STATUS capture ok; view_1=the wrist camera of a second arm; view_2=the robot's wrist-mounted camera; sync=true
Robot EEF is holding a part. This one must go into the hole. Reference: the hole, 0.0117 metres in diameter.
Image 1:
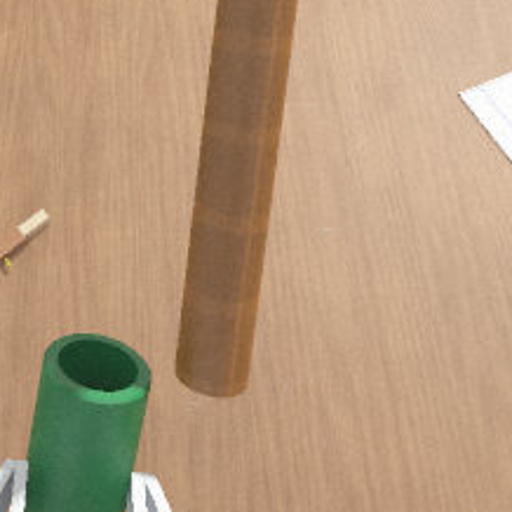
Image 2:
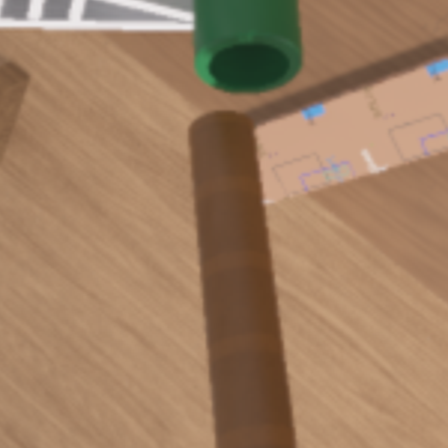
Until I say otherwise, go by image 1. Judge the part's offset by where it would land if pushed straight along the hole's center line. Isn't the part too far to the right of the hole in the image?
Yes

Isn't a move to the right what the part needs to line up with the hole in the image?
No

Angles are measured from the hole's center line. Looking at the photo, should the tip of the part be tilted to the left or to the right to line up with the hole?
To the left.

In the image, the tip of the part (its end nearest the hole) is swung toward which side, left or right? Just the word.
right

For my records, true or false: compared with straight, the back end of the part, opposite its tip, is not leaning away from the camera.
False

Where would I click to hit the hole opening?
[97, 364]

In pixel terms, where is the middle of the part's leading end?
[211, 375]

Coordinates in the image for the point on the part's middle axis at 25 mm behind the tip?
[231, 208]

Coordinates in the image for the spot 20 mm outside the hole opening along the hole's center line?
[121, 235]

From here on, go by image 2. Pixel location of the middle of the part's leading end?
[221, 129]

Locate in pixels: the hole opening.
[248, 66]

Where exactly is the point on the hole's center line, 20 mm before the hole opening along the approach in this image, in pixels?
[255, 192]

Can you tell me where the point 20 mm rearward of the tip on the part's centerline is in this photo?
[233, 244]

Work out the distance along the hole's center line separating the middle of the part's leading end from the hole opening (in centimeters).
0.11

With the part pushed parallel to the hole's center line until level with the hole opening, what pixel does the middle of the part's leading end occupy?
[220, 123]

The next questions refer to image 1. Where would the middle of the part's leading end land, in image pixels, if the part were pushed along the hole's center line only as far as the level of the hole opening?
[209, 381]

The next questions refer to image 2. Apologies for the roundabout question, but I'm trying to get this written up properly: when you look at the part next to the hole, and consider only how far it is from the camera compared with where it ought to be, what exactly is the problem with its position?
It's too far from the camera
